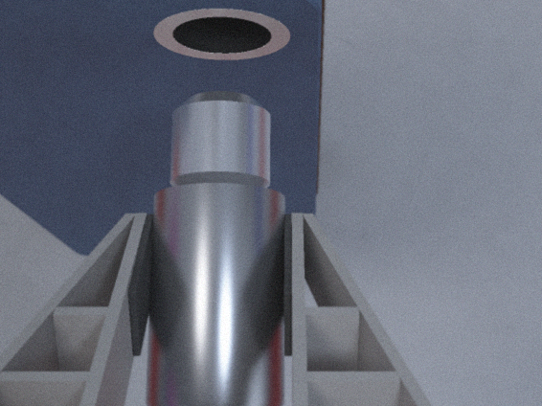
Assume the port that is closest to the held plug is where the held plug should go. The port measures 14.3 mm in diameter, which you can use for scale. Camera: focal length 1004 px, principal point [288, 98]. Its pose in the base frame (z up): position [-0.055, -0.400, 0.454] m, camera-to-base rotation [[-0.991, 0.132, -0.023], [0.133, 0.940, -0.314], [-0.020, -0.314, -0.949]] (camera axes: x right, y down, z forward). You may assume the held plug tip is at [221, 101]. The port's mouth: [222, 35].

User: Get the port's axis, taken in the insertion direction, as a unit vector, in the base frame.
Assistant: [-0.13, -0.99, 0.00]

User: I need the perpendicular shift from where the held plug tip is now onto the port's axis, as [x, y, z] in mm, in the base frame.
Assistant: [0.1, 0.0, 1.0]

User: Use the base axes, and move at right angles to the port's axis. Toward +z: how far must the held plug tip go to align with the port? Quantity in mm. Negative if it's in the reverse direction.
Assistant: 1

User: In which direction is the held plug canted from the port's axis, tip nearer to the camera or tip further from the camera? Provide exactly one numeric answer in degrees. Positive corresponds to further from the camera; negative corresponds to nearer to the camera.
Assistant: 0

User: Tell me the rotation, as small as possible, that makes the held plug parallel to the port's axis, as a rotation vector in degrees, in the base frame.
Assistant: [0, 0, 0]

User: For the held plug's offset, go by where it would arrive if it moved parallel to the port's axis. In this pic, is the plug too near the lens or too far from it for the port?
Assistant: Too far
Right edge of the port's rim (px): [271, 37]
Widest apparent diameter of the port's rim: 99 px
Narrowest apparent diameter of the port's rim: 37 px
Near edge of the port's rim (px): [222, 16]
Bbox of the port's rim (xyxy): [172, 16, 271, 53]
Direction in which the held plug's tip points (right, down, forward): [0.00, -0.95, 0.31]
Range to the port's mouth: 14.6 cm
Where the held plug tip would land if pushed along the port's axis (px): [223, 38]
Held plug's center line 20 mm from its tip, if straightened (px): [218, 241]
